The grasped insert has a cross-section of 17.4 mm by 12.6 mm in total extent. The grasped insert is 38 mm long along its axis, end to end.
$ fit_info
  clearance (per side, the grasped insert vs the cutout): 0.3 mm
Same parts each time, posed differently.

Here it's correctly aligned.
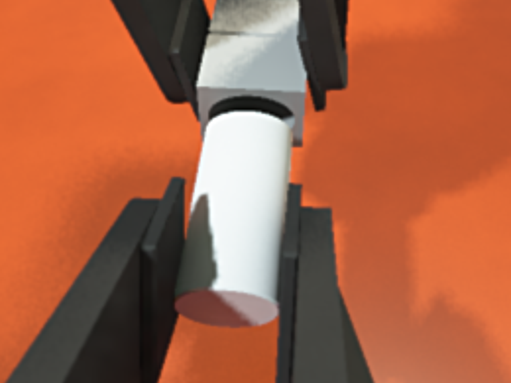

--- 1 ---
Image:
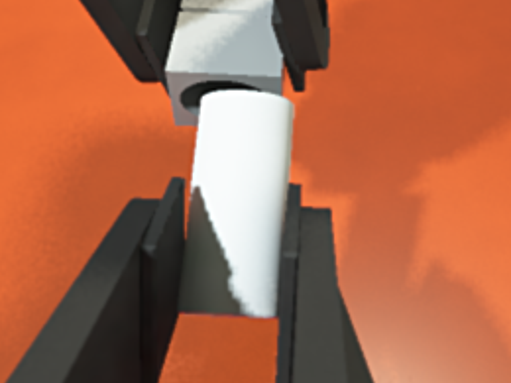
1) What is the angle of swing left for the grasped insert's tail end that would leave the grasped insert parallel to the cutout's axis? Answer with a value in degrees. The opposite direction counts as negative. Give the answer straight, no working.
2.3
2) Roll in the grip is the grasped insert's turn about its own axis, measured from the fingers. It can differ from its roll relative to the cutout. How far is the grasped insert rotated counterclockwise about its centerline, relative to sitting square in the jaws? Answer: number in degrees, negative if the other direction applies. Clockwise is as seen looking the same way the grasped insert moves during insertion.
0.0
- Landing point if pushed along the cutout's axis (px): (249, 90)

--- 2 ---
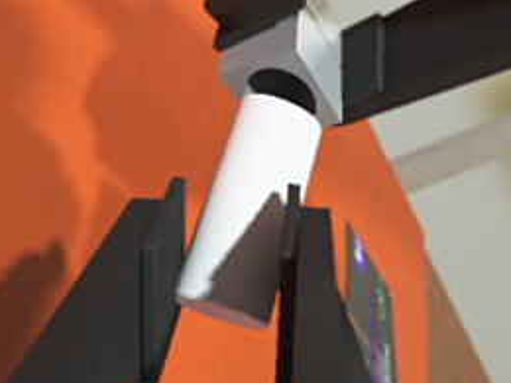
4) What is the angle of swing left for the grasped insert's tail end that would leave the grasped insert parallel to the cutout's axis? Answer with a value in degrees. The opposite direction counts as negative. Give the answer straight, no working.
-10.7
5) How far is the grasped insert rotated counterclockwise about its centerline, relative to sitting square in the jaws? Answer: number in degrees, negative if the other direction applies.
-27.8
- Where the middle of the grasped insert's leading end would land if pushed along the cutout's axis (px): (281, 99)

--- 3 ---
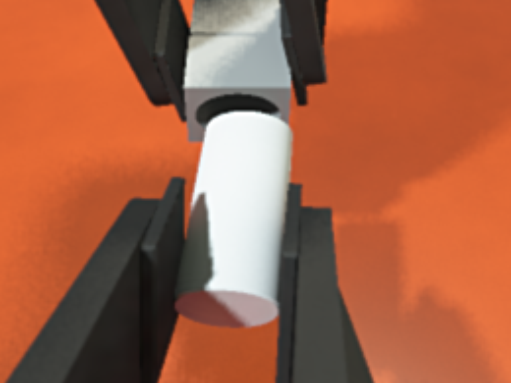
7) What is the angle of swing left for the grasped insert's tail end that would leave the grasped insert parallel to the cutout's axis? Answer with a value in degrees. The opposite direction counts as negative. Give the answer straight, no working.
-5.4
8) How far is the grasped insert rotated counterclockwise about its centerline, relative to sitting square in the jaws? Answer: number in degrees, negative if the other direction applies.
0.0
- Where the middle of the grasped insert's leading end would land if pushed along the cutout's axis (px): (249, 108)

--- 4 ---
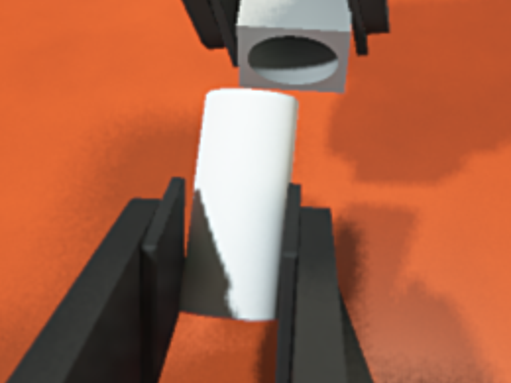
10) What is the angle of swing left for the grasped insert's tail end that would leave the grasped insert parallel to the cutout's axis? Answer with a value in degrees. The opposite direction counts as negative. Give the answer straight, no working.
-0.1
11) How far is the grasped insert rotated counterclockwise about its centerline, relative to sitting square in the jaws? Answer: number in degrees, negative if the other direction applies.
12.3
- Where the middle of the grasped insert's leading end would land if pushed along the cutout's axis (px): (257, 58)

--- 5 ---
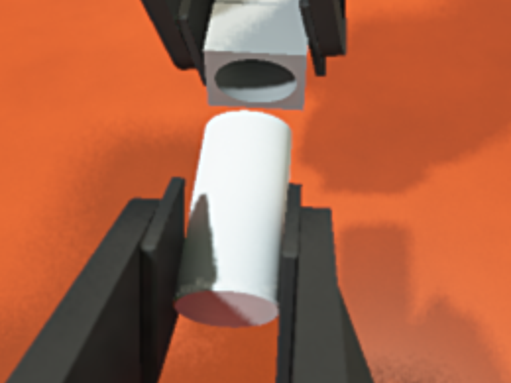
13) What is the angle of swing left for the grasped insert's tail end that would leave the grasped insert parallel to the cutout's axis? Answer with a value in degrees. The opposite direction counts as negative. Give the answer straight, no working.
0.2
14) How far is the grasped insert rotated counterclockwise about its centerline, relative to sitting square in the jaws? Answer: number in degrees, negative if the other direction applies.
0.0
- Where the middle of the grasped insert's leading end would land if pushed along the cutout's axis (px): (255, 82)

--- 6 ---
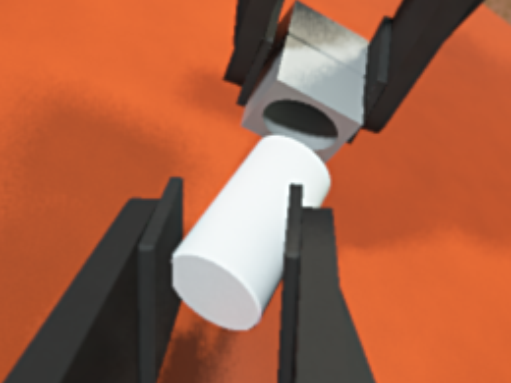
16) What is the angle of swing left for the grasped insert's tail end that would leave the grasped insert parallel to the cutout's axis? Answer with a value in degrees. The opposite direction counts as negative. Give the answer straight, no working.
-13.9
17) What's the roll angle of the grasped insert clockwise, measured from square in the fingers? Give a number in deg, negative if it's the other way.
29.7
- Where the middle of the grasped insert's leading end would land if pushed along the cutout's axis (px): (300, 125)

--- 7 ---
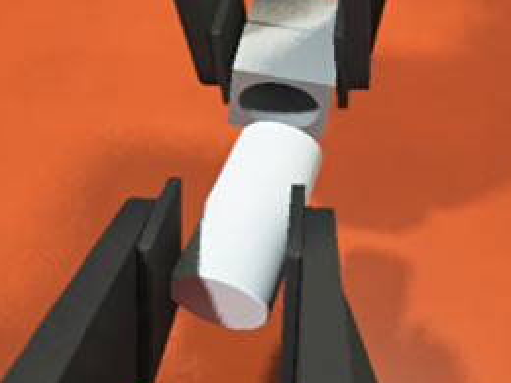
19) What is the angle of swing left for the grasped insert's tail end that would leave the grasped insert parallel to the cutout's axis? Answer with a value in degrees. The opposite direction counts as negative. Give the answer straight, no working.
-8.9
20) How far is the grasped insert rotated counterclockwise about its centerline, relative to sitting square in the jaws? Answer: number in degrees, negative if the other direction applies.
-6.0
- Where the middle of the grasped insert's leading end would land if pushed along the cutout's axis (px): (288, 107)
